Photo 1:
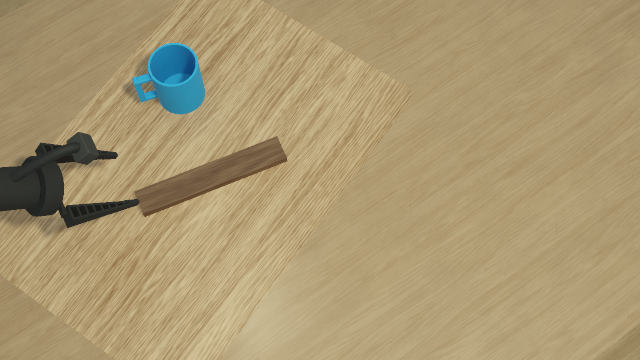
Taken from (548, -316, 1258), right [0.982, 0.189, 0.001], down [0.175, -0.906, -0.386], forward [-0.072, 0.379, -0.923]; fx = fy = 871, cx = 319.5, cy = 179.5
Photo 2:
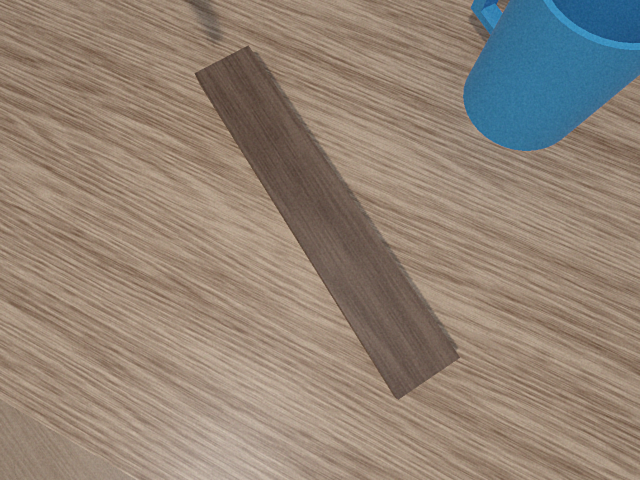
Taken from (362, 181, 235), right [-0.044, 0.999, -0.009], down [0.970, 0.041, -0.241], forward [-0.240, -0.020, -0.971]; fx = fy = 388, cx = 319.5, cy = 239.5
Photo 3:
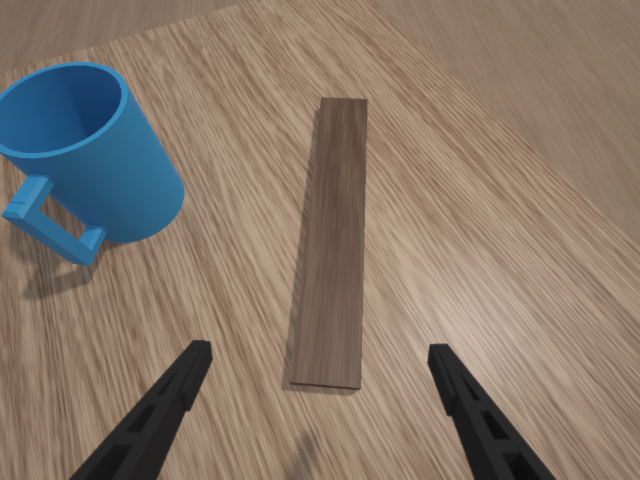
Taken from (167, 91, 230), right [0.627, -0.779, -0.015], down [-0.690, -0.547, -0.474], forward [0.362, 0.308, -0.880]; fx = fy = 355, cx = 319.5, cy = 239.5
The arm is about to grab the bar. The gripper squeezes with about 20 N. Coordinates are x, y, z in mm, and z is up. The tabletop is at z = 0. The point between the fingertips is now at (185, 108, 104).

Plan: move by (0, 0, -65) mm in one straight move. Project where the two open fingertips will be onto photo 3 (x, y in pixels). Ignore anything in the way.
(247, 375) and (395, 377)

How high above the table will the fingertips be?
39 mm

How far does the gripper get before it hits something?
All the way
